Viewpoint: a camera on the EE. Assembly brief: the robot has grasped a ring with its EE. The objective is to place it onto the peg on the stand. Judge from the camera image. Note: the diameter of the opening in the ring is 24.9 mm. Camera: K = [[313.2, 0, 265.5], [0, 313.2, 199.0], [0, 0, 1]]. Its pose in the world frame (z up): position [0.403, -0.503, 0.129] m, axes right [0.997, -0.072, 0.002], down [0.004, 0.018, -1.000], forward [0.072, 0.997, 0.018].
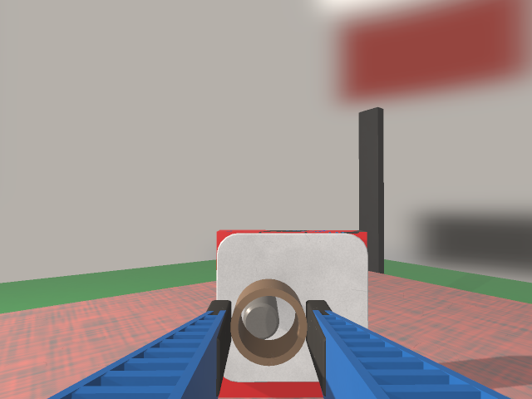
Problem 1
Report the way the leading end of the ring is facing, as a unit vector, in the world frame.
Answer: [0.07, 1.00, -0.02]
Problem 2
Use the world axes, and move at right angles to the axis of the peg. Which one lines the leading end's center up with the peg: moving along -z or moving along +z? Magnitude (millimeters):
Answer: -z, 5.2 mm
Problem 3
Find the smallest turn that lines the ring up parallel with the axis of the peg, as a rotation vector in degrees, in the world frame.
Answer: [1, 0, 0]
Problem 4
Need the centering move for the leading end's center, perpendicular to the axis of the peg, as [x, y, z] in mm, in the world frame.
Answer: [-3.3, 0.2, -5.2]
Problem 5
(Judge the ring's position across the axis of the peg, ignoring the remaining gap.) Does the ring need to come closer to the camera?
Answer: No.
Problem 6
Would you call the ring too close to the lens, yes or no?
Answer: Yes
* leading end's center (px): (268, 312)
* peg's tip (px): (261, 322)
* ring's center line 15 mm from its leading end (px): (268, 324)
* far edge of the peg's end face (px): (261, 338)
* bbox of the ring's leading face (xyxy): [235, 279, 301, 346]
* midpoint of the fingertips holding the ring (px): (268, 321)
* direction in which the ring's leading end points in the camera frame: [0.00, 0.04, 1.00]
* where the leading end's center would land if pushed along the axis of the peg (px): (268, 311)
